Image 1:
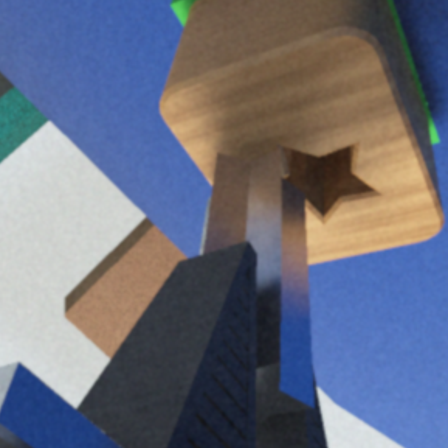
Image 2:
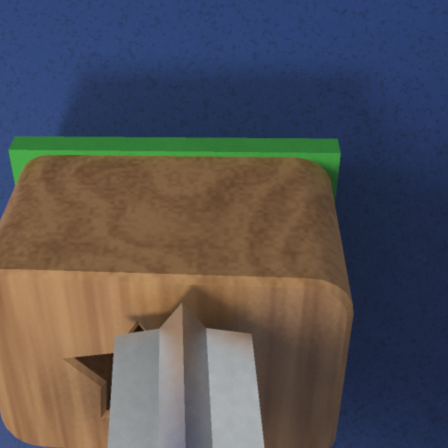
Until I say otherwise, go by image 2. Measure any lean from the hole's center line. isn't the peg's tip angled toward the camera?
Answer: yes
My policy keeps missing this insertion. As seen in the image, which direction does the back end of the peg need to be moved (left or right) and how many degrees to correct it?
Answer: Left, 5 degrees
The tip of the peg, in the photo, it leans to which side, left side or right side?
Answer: left
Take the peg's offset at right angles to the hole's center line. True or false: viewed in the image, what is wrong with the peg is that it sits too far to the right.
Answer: True
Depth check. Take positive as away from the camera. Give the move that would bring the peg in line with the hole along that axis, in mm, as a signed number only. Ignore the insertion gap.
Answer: +14.2
